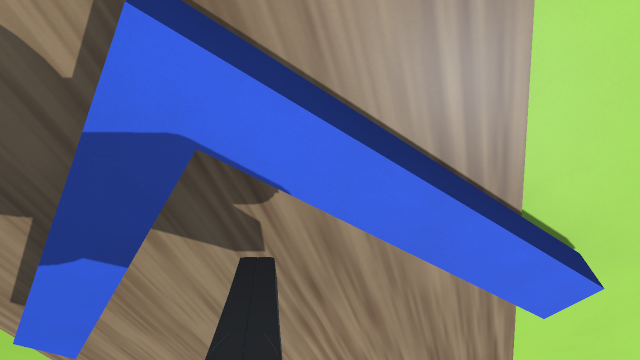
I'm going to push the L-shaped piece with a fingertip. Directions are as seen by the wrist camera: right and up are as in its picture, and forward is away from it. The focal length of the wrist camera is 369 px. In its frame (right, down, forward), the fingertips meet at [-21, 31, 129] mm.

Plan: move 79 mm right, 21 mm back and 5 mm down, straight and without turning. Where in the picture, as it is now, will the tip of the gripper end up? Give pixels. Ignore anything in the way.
[519, 300]

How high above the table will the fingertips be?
30 mm

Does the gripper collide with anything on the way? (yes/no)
no

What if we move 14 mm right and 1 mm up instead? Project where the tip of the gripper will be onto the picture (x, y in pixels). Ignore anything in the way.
[299, 264]

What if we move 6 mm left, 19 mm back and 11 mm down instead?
[228, 318]
